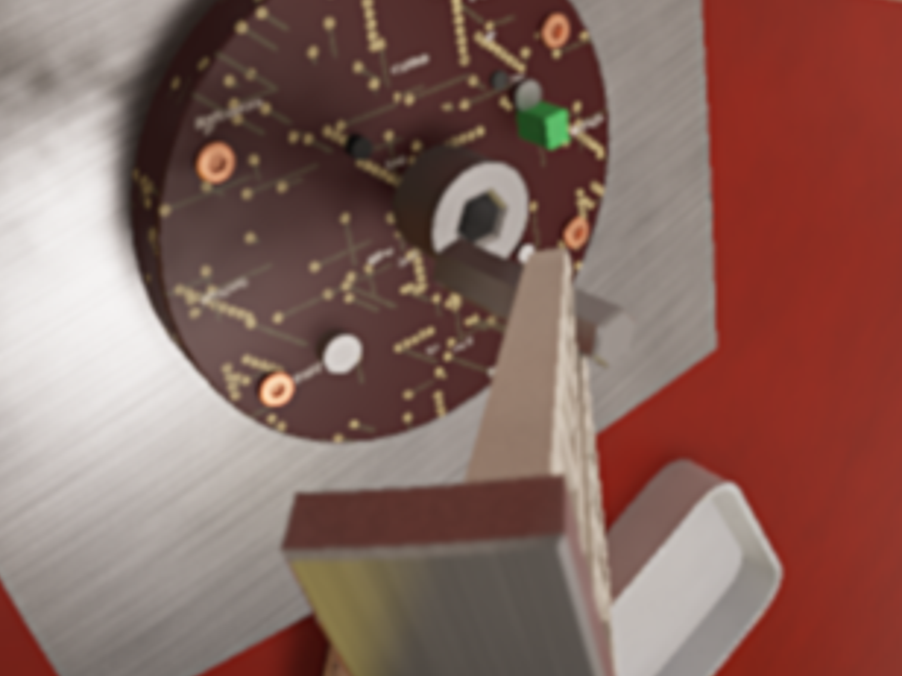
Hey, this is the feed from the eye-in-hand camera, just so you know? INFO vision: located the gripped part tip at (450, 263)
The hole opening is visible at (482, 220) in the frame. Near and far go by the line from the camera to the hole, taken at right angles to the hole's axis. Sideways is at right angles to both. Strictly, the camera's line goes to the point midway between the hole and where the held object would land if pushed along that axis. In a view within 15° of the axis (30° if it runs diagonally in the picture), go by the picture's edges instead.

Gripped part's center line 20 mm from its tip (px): (538, 304)
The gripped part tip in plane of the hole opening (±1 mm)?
No
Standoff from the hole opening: 7 mm
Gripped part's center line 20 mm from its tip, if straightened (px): (530, 308)
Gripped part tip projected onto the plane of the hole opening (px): (425, 248)
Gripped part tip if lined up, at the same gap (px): (508, 233)
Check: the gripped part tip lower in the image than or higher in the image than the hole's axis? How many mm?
9 mm lower
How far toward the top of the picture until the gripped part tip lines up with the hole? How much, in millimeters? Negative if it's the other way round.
9
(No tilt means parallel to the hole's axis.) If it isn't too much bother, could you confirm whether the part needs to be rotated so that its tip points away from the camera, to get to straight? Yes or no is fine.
Yes
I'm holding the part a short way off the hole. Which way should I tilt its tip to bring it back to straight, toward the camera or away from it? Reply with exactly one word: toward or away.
away
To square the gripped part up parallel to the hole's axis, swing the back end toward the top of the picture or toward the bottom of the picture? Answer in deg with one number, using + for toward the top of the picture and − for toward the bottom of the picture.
-3.2
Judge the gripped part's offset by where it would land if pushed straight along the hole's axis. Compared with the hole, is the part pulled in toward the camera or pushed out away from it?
Pulled in
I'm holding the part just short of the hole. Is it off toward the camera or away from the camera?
It's off toward the camera.
